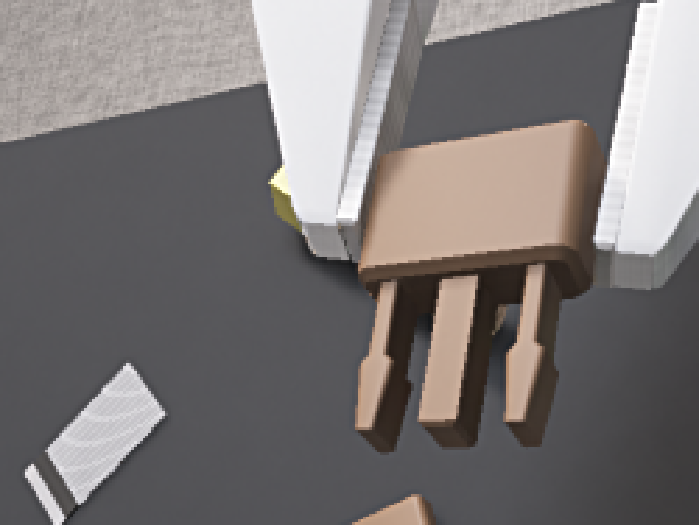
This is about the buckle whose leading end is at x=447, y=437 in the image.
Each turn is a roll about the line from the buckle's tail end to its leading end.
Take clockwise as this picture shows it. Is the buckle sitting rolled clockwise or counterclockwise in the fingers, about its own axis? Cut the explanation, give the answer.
counterclockwise
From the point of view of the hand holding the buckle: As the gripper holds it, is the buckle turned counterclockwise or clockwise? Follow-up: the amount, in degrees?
clockwise, 15°
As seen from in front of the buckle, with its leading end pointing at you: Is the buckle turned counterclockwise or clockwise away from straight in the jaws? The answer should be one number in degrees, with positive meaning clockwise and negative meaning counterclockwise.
-15
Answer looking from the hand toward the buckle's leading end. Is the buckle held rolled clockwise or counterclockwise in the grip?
clockwise
